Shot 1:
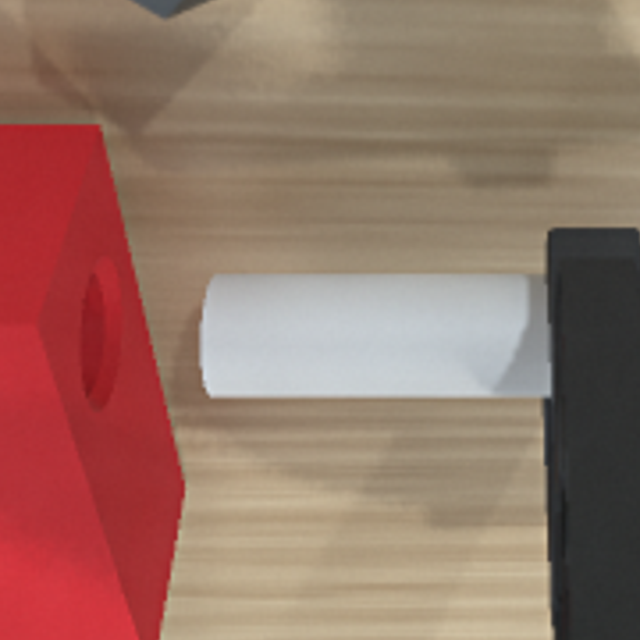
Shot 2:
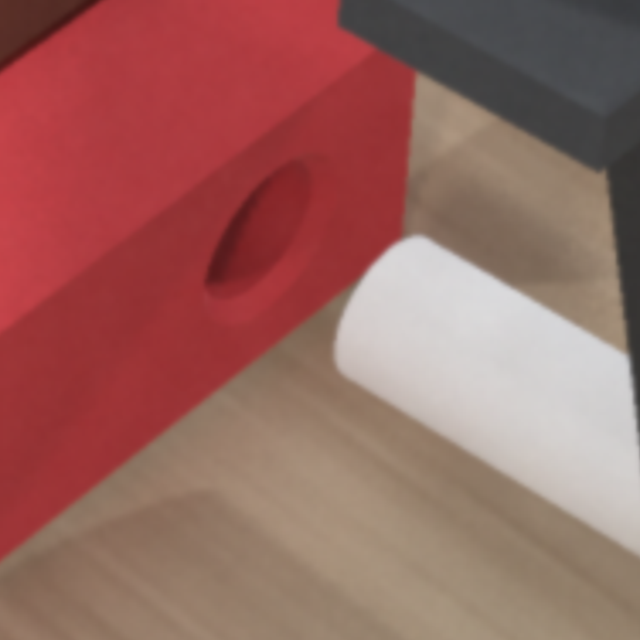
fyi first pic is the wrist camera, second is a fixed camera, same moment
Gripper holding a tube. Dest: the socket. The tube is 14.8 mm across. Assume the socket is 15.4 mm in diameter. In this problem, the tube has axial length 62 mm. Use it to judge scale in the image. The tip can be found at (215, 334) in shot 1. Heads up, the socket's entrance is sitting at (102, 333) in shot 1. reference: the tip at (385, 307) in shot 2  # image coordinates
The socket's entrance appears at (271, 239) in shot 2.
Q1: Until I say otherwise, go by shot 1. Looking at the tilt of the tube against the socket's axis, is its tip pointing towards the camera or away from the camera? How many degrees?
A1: away, 3°
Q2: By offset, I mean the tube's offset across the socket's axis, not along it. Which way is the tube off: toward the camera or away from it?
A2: Toward the camera, 0.8 mm.
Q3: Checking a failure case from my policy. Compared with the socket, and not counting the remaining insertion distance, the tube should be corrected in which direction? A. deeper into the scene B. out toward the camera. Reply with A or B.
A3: A
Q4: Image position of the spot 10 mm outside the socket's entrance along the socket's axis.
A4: (184, 332)
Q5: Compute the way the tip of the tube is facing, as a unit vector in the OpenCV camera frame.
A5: [-1.00, 0.00, 0.00]
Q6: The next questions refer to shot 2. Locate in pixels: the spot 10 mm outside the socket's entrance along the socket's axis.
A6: (350, 293)
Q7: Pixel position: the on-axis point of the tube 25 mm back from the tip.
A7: (601, 436)
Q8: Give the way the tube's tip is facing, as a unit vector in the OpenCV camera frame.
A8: [-0.73, -0.46, 0.50]
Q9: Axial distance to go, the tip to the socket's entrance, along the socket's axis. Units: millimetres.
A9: 13.9 mm
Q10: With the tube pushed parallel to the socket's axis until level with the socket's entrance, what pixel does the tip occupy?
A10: (274, 232)
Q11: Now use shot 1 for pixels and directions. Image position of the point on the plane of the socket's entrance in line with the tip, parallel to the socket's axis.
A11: (100, 335)
